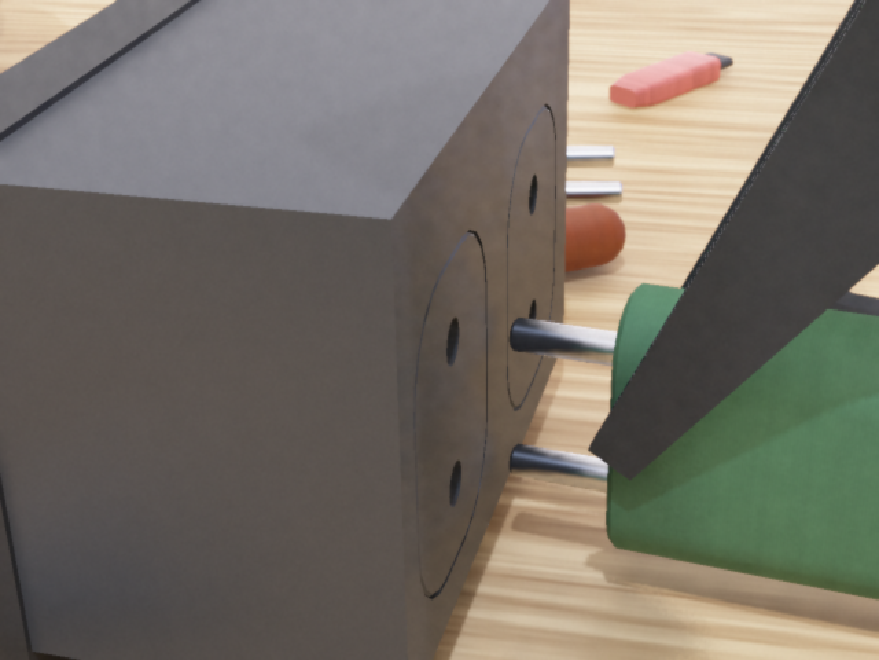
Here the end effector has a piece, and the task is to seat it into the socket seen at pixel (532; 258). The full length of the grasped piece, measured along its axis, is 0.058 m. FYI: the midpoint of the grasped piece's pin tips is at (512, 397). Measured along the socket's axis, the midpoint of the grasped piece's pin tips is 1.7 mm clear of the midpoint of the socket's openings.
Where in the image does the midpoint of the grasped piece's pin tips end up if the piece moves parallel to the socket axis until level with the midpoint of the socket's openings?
(500, 396)
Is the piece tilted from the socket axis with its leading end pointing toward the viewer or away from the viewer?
away
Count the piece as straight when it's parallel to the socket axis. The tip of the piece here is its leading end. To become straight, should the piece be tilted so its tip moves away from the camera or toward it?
It should be tilted so its tip moves toward the camera.
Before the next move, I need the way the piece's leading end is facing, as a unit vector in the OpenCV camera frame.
[-0.94, -0.15, 0.32]
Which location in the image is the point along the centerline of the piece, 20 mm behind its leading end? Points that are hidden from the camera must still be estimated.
(662, 423)
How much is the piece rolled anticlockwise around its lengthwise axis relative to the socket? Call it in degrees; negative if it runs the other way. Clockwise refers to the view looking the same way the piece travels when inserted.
0
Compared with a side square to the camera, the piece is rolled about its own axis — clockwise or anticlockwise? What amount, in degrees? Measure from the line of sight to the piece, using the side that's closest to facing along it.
32° anticlockwise
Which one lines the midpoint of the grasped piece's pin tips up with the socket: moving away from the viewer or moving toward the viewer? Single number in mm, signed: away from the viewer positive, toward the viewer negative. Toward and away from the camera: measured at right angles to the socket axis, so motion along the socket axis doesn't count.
13
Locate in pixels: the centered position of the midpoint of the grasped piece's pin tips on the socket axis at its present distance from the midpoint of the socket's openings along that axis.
(544, 259)
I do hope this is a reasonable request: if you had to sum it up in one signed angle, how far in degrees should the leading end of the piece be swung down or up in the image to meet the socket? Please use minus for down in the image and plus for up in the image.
-3°
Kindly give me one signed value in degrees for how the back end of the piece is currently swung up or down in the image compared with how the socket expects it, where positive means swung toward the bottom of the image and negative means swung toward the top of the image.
+3°
